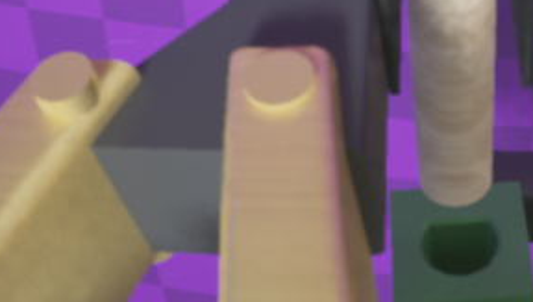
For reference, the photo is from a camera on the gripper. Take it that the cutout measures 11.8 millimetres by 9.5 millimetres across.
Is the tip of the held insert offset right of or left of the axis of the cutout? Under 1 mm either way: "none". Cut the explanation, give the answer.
none

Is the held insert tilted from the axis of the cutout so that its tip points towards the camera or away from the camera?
towards

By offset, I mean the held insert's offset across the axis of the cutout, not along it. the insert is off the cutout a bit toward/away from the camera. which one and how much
away, 1.9 mm

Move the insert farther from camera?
No

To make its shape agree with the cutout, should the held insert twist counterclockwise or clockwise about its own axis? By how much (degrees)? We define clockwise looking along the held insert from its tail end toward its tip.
counterclockwise, 2°

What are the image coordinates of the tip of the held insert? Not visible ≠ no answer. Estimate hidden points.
(455, 178)

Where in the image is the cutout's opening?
(459, 241)

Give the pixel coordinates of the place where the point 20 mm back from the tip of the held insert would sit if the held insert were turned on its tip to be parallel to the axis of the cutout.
(449, 87)

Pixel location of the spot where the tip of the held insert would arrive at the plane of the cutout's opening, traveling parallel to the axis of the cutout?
(458, 231)

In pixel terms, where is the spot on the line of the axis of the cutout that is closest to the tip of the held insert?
(456, 189)
